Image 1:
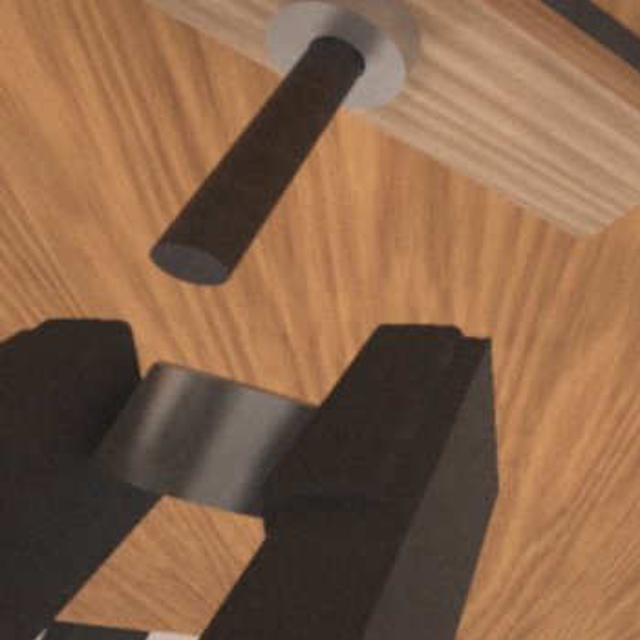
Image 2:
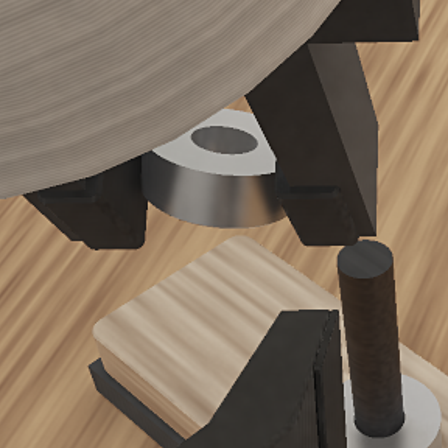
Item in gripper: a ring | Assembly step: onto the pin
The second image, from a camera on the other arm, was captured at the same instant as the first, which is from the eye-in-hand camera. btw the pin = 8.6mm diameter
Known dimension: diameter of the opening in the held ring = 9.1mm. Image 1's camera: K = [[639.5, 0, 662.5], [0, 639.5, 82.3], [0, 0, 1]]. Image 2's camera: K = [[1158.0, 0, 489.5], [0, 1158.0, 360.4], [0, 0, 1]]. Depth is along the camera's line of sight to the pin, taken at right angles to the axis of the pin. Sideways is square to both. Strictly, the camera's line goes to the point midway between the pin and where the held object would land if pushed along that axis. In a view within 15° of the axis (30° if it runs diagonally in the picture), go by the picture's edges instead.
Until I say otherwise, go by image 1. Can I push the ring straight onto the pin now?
Not yet. Tilt the ring's tail end 17.8° to the near side, pivoting on its leading end. Shift the ring 14.1 mm left and 13.3 mm to the far side. Then guide it straight on.
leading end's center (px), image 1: (280, 396)
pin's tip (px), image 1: (189, 265)
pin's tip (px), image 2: (364, 258)
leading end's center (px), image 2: (220, 192)
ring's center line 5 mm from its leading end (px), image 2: (223, 160)
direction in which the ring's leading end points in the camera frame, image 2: [-0.19, 0.82, 0.54]
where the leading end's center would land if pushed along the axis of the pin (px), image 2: (236, 267)
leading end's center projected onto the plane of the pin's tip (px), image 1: (346, 262)

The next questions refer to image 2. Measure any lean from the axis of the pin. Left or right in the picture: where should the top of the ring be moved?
Left

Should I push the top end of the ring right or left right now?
Left

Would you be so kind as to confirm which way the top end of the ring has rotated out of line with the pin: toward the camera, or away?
Away

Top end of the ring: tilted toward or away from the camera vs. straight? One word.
away
